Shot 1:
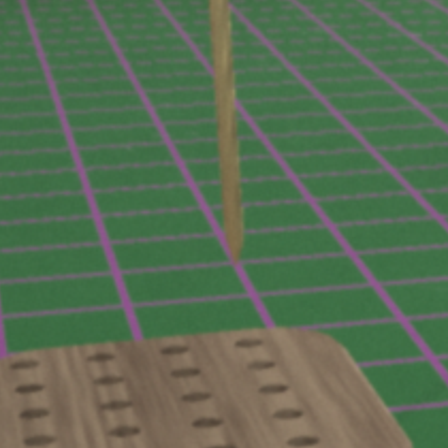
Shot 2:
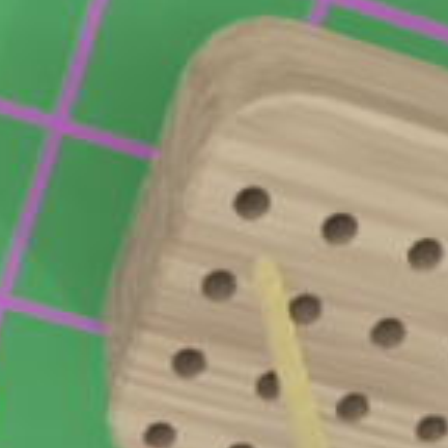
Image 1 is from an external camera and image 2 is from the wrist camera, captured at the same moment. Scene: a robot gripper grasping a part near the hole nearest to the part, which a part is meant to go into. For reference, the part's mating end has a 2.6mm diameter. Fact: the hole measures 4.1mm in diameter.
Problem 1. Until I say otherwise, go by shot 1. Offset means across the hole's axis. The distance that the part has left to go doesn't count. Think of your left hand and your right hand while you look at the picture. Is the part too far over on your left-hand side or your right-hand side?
It's too far over on the left-hand side.
